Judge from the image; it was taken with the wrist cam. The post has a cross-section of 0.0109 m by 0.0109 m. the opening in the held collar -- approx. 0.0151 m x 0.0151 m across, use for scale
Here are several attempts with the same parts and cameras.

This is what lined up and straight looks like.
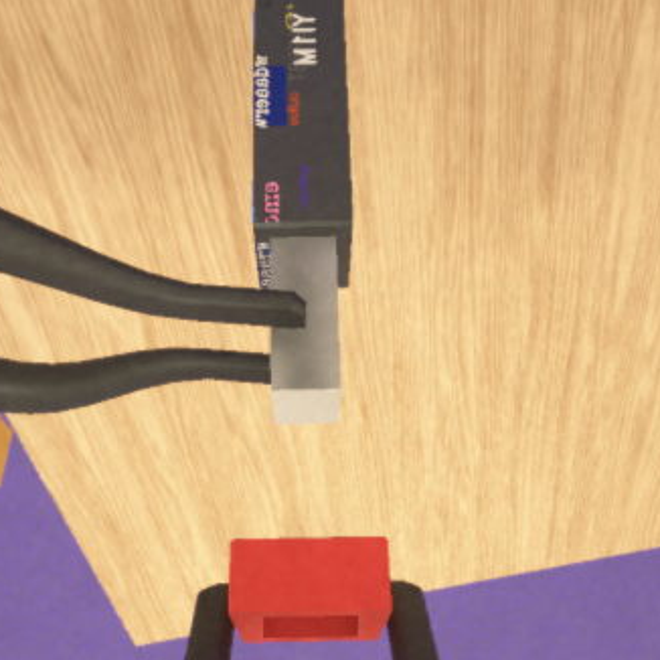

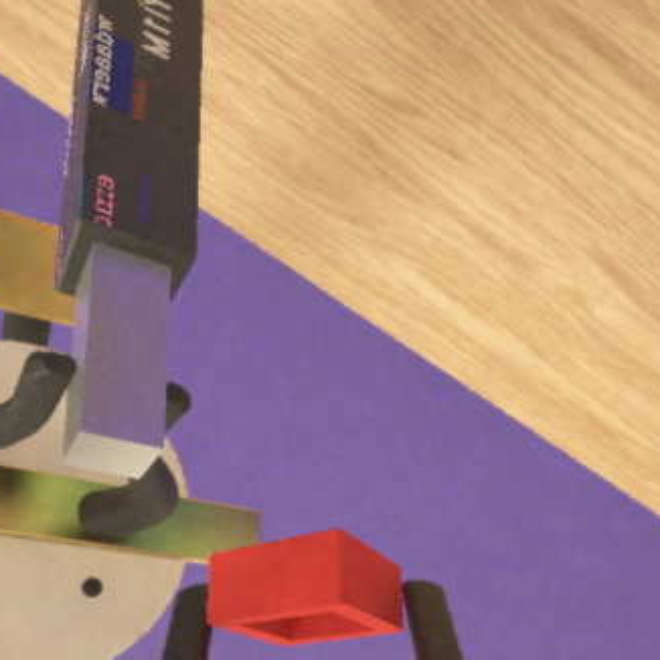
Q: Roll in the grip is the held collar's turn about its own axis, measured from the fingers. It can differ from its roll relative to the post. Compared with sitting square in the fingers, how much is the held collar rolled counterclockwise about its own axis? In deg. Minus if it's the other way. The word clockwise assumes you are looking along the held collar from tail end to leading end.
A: 28.5
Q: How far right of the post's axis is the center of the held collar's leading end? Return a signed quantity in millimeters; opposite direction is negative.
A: 28.0
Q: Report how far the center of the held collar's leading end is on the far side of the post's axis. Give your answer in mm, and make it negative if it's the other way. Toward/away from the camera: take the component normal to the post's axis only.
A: 12.1
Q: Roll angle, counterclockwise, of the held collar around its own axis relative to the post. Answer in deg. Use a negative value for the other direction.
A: -31.3
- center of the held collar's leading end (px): [308, 560]
